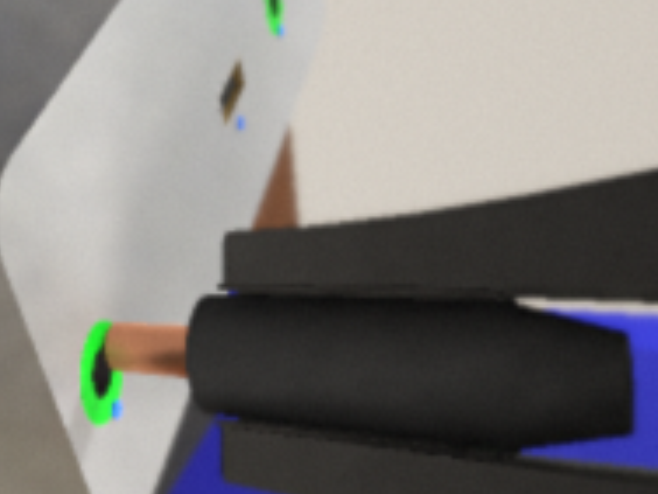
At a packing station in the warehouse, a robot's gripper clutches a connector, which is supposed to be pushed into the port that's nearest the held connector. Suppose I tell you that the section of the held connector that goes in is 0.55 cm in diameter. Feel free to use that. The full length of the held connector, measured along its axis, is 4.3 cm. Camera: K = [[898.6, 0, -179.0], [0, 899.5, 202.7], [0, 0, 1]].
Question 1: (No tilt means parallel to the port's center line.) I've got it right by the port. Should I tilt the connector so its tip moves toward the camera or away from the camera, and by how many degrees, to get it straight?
Tip toward the camera, 5°
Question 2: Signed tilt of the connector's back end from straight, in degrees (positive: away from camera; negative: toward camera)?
-5°
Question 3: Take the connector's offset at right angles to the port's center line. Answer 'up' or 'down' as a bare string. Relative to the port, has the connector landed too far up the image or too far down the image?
up
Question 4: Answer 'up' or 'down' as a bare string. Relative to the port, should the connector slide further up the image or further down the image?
down
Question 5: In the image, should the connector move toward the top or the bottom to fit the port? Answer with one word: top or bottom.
bottom
